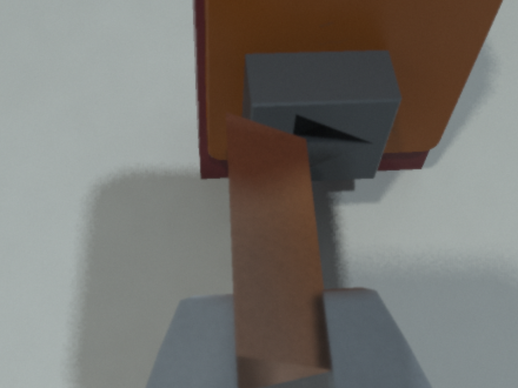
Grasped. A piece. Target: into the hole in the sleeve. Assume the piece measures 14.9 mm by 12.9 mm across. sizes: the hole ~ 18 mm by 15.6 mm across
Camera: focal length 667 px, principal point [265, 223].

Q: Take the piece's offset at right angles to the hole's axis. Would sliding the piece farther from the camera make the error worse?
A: No

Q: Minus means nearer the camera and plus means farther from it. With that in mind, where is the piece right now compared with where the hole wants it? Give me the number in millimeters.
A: -12.6 mm

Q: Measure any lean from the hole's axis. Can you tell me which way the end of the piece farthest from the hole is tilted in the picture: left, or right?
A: Left

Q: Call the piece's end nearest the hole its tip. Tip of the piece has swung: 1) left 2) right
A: 2

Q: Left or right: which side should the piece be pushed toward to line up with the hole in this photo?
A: right

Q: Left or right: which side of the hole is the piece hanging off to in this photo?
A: left

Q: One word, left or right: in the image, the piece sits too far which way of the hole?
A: left

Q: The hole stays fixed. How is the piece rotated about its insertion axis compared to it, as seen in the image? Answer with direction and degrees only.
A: counterclockwise 3 degrees
